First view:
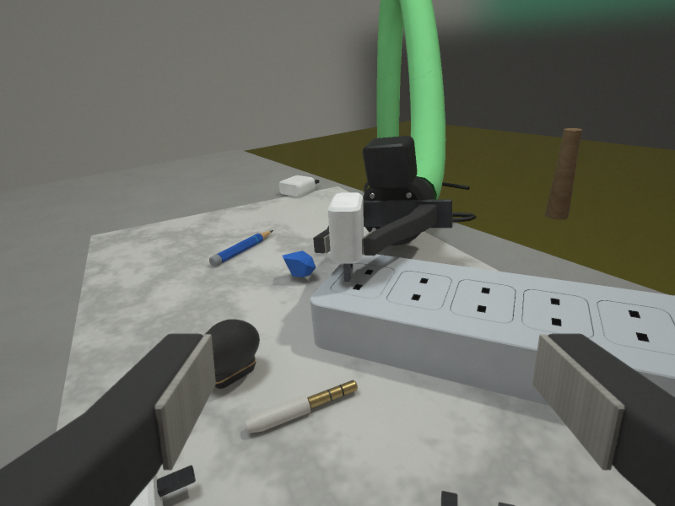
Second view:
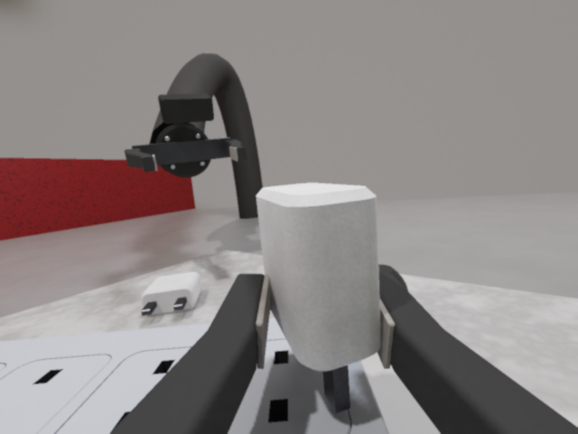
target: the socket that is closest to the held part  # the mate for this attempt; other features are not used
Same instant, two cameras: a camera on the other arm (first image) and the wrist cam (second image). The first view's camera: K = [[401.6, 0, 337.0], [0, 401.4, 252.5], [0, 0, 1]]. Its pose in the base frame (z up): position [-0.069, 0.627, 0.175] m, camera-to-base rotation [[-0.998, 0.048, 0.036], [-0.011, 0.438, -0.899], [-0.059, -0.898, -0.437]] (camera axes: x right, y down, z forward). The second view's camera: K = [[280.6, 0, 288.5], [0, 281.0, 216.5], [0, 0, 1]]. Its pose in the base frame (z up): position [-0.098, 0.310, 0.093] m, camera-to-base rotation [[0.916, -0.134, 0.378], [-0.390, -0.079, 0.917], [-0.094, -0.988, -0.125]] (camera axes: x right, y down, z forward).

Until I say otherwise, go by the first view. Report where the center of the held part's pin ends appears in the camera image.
[348, 272]
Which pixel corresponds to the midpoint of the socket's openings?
[363, 279]
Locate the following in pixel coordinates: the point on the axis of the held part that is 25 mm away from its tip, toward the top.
[347, 240]
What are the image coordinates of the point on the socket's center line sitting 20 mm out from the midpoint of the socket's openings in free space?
[362, 253]
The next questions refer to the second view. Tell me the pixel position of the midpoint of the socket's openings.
[280, 380]
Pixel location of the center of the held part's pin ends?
[319, 373]
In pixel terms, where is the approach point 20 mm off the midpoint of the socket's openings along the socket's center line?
[273, 316]
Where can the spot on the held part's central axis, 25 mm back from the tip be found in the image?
[313, 292]
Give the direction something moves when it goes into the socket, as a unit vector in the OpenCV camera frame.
[0.09, 0.99, 0.12]
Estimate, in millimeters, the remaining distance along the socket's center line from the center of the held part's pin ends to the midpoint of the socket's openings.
2.3 mm
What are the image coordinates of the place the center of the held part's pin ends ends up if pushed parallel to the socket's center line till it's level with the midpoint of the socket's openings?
[320, 381]
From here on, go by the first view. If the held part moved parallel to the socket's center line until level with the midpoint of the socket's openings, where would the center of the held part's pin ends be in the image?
[349, 275]
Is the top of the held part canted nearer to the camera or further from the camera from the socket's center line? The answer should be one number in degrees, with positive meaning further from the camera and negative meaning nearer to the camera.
2.7
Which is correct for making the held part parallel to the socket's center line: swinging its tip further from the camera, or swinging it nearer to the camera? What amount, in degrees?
2.7° further
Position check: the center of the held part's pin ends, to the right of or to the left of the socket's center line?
Left
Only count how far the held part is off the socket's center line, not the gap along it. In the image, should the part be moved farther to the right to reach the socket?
Yes
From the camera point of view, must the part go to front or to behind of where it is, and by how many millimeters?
To front, 6.2 mm
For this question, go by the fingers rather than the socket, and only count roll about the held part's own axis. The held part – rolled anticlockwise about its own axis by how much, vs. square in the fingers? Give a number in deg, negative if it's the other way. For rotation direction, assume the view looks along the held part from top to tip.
17.6
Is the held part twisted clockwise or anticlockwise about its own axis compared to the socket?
Anticlockwise
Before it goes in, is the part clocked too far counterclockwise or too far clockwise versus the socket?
counterclockwise
